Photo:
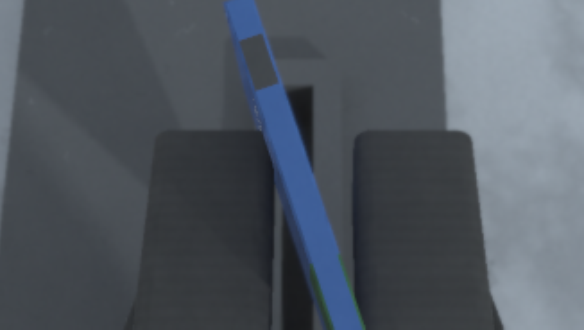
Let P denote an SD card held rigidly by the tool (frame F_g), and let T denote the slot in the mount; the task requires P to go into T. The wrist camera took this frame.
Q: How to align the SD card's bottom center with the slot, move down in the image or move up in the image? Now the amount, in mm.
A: up, 2 mm

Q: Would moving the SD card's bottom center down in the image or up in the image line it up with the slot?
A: up

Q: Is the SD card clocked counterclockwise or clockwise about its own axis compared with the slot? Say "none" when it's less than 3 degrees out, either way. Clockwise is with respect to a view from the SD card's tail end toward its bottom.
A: counterclockwise

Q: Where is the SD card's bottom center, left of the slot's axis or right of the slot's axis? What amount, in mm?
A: 0 mm

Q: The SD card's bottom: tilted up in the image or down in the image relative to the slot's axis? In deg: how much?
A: up, 9 degrees

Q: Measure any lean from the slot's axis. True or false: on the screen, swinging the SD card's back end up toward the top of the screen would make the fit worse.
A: False

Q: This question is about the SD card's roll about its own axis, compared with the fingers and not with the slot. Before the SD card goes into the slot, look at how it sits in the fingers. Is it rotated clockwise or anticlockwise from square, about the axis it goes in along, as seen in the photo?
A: It's rotated anticlockwise from square.

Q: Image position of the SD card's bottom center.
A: [297, 213]

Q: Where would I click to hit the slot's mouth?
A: [297, 210]

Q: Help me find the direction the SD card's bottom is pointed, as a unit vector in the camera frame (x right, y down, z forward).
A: [0.00, 0.32, 0.95]

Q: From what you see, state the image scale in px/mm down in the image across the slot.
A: 10.5

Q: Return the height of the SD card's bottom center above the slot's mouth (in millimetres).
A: 7 mm

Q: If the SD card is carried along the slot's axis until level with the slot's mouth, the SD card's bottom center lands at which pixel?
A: [297, 233]
